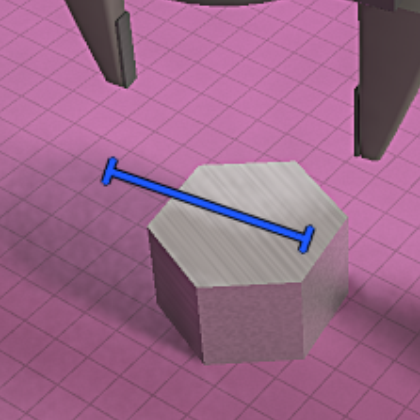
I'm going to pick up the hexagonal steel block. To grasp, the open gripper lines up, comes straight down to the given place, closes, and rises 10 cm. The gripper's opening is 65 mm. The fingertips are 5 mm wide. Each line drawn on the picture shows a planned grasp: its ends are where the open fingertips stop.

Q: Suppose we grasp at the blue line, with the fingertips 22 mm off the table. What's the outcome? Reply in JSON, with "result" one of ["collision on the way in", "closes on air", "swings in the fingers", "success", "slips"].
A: {"result": "collision on the way in"}
